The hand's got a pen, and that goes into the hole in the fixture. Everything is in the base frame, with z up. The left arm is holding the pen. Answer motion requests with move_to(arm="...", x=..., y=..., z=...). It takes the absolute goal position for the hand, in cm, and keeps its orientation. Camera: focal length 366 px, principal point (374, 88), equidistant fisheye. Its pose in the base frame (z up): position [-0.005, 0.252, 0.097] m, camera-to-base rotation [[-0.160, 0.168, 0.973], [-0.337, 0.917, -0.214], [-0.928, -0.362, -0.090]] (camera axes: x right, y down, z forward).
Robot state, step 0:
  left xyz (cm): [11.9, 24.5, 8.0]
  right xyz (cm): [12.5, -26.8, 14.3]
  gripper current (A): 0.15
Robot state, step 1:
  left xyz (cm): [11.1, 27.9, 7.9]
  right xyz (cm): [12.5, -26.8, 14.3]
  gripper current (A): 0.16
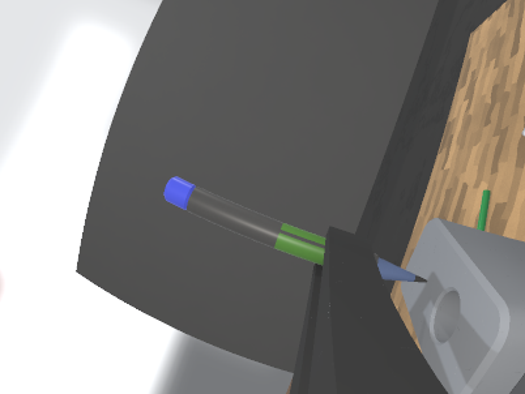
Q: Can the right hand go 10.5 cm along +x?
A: move_to(arm="right", x=23.0, y=-26.8, z=14.3)

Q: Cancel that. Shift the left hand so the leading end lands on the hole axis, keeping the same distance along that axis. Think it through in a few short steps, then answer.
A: Now at [11.1, 27.9, 7.9]
Move by [-1.6, 0.5, 0.0]
x: 11.1 - 1.6 = 9.5
y: 27.9 + 0.5 = 28.4
z: 7.9 + 0.0 = 7.9
Answer: move_to(arm="left", x=9.5, y=28.4, z=7.9)

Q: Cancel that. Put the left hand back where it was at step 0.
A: move_to(arm="left", x=11.9, y=24.5, z=8.0)

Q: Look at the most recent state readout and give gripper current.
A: 0.16 A
